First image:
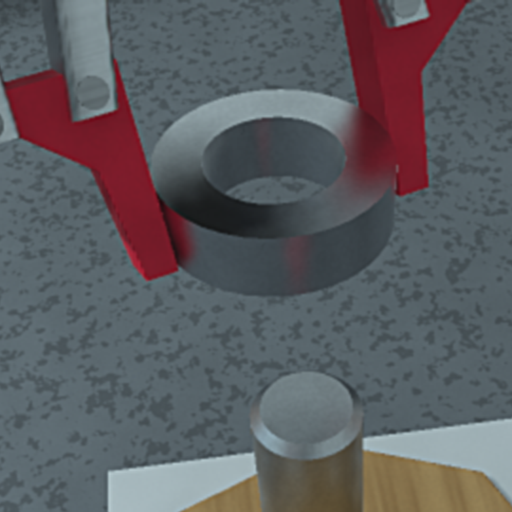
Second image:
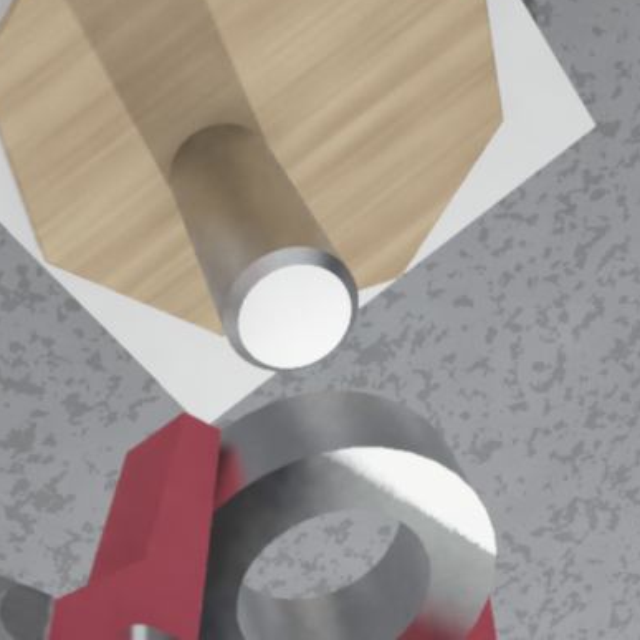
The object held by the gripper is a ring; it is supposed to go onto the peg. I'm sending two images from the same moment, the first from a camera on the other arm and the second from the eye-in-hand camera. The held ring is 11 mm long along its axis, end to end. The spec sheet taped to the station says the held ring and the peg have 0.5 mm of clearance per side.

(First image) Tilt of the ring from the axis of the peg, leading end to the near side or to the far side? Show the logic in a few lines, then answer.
Leading end at [276, 218]
10 mm back along its center line: [273, 166]
If it were straight, that would be at [272, 167]
The difference has a component of 1.4 px to the far side
At about 4.09 px/mm, that's 1.4 / 4.09 = 0.3 mm
Its rear end leans asin(0.3 / 10) = 2° that way, so its leading end points to the near side
Final answer: near side

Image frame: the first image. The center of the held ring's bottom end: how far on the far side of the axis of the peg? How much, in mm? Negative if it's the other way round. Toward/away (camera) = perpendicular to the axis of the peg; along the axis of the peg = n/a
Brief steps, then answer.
The first image: leading end at [276, 218], peg at [306, 407]
The second image: leading end at [313, 525], peg at [295, 317]
Let g be the gap along the axis, d the offset away from the first image's camera, and s the offset to the right in the first image
s ≈ -2.8 mm
In the first image it looks 30.9 mm out along the axis: 0.63 g + 0.77 d + 0.01 s = 30.9
In the second image it looks -9.4 mm across the axis (right is positive): -0.99 d - 0.13 s = -9.4
Solving: g = 37.0 mm, d = 9.9 mm
Final answer: 9.9
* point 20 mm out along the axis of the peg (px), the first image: [301, 332]
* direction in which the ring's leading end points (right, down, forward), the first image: [0.03, 0.63, 0.77]
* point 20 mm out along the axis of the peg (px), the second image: [331, 388]
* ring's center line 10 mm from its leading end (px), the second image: [332, 583]
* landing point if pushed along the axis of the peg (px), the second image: [250, 366]
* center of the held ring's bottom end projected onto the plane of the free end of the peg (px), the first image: [288, 368]
